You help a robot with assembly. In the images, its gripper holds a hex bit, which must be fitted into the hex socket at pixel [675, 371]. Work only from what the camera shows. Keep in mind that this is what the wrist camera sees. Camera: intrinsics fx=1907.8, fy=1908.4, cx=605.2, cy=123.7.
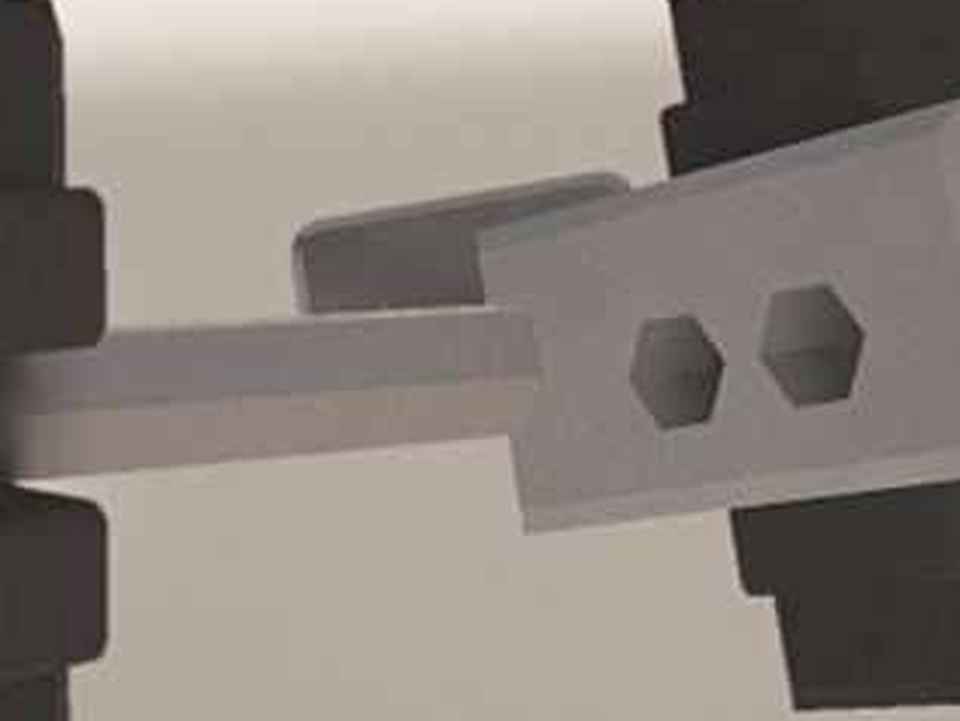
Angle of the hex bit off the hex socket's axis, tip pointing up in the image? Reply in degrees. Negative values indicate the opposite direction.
-3
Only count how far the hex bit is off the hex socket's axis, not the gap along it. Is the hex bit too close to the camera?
Yes.
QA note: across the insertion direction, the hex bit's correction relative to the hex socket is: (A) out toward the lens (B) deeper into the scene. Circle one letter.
B
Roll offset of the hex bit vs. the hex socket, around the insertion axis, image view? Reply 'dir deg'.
cw 12
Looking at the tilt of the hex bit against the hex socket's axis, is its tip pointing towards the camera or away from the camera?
Towards
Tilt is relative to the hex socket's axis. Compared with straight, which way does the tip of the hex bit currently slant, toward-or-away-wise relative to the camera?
Toward the camera
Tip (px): (515,367)
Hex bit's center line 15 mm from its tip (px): (232,389)
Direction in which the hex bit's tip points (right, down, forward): [0.87, 0.00, 0.50]
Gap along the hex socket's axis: 21 mm
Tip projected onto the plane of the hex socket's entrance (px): (762,336)
